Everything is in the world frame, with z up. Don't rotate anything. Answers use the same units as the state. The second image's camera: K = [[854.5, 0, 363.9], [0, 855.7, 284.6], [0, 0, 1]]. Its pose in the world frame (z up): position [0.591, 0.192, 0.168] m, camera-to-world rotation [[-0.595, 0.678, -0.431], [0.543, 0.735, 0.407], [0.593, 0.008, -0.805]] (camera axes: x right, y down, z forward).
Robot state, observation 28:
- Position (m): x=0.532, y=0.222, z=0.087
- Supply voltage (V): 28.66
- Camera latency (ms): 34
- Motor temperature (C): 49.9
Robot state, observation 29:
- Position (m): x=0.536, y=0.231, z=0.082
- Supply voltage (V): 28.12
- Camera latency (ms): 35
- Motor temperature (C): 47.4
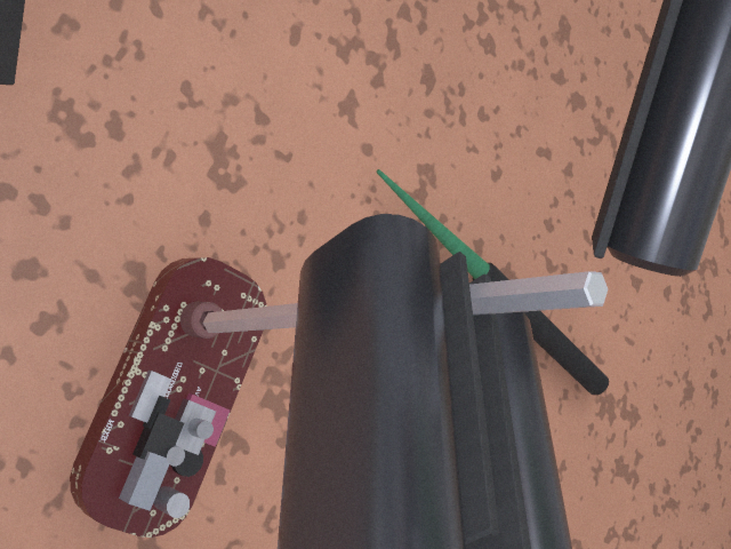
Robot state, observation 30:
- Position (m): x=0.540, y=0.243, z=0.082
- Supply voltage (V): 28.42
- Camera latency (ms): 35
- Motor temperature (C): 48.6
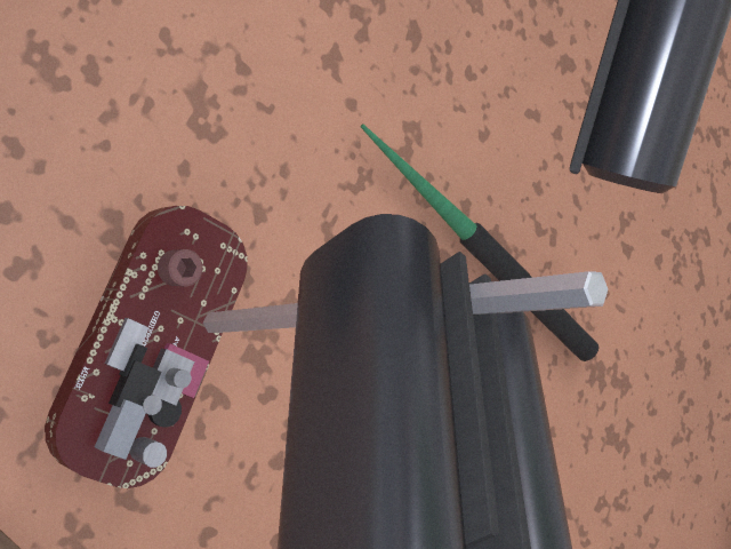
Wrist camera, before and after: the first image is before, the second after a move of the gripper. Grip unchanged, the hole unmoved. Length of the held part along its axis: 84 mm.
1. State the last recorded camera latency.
35 ms

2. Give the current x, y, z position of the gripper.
x=0.540, y=0.243, z=0.082

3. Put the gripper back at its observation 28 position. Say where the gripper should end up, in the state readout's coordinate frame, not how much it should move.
x=0.532, y=0.222, z=0.087
